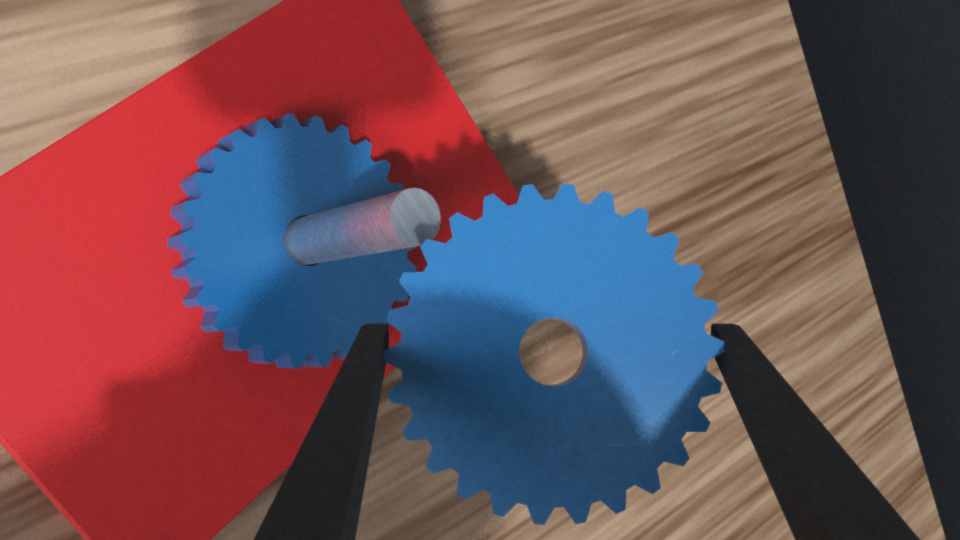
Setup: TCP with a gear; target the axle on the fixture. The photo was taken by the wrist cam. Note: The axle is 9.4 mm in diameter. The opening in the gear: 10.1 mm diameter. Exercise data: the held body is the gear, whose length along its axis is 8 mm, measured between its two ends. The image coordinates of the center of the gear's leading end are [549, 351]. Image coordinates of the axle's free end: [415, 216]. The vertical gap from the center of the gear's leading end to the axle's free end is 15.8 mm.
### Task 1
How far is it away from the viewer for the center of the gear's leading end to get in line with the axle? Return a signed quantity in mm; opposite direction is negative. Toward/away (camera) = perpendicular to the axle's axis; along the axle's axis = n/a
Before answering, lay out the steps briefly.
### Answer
Leading end at [549, 351], axle at [415, 216]
Gap along the axis ≈ 15.8 mm
Pushed straight on, it lands at [491, 351]
Its miss has a component of 61.7 px away from the viewer
Scale that way ≈ 5.12 px/mm
Offset = 61.7 / 5.12 = 12.1 mm
Final answer: -12.1
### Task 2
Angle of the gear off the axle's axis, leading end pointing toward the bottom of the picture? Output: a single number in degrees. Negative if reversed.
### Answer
+4
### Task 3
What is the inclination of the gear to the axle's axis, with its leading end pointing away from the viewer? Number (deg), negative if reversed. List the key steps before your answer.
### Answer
If it were straight, the gear would be seen about 38° from end-on
It's seen about 4° from end-on
Its tail end leans 38 - 4 = 34° toward the viewer, so its leading end points away from the viewer
Final answer: +34
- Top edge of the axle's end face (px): [413, 188]
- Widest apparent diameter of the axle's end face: 58 px
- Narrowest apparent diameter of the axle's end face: 49 px
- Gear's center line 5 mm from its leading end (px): [552, 351]
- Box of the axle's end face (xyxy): [390, 188, 440, 245]
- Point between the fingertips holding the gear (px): [549, 333]
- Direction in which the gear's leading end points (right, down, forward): [0.00, 0.09, 1.00]
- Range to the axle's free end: 15.9 cm
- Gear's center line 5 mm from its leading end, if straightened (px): [570, 351]
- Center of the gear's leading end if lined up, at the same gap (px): [470, 204]
